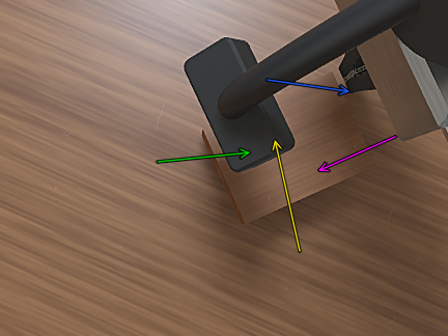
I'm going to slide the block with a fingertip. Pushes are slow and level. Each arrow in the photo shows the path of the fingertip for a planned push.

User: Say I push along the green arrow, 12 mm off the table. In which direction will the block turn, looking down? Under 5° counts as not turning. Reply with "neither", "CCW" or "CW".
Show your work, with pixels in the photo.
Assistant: The push goes from (157, 161) to (248, 152).
In the photo, it goes mostly right.
The center of mass is at (284, 150).
The push's line passes through the center of mass.
Pushing right, through the center of mass, slides it with almost no turn.
Answer: neither
